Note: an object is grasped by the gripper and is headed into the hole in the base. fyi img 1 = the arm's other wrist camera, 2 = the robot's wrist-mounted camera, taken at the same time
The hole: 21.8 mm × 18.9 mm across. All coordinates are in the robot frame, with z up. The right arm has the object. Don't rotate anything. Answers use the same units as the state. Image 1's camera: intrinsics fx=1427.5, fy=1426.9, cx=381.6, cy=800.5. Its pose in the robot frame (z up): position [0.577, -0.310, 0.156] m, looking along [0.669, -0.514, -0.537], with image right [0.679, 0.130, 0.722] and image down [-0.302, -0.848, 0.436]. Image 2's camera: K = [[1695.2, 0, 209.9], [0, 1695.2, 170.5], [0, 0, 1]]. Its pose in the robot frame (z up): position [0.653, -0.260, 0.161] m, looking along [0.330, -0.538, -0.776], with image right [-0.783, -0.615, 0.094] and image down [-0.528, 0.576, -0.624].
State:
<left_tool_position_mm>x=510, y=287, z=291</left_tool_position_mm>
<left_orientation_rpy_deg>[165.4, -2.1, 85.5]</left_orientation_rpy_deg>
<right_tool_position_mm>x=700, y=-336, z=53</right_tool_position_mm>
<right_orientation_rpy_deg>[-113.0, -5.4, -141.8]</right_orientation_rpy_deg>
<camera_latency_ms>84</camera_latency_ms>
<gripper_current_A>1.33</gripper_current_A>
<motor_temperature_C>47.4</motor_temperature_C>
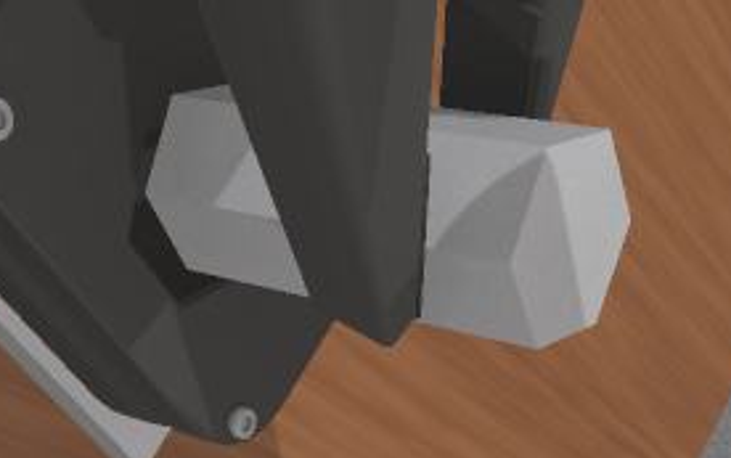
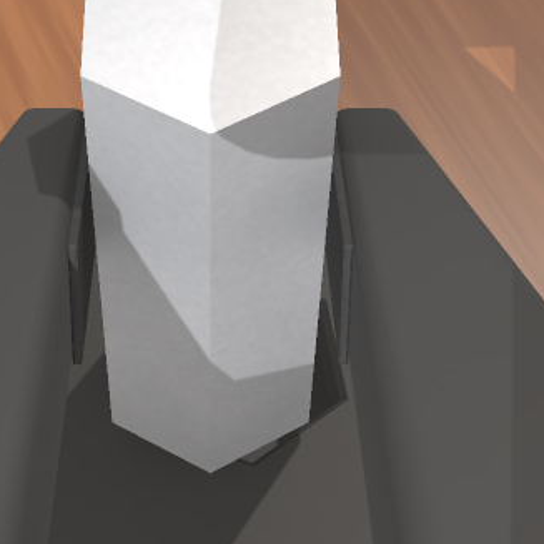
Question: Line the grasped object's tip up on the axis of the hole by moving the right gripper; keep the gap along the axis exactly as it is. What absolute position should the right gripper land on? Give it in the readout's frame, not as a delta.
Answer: x=700, y=-339, z=53

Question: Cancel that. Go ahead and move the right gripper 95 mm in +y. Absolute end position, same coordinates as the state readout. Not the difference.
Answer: x=700, y=-241, z=53
